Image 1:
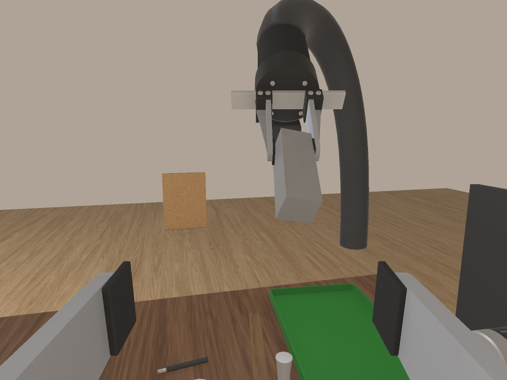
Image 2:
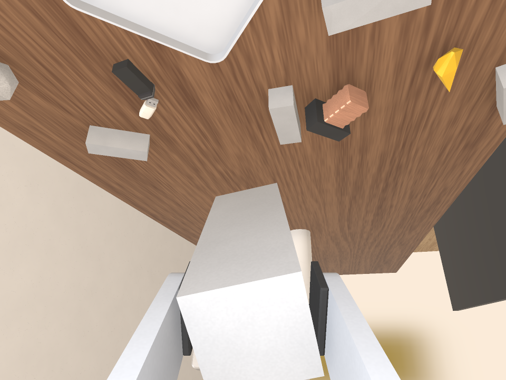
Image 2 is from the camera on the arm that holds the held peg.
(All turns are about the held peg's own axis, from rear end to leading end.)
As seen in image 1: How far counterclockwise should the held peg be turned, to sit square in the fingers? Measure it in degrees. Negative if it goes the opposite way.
13.1

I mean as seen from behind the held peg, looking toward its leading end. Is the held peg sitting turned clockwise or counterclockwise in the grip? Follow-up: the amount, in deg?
counterclockwise, 13.1°

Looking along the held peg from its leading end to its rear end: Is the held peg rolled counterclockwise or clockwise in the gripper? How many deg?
clockwise, 13.1°
